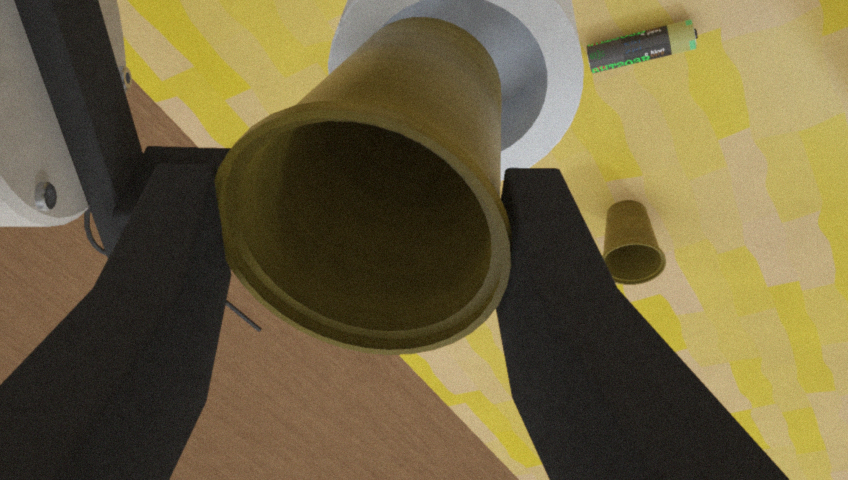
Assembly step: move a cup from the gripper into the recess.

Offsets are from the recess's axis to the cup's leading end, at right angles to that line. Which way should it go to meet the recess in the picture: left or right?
Right
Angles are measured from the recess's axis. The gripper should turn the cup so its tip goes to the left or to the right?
So the tip goes to the left.
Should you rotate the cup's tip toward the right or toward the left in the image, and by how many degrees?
Toward the left, 8°
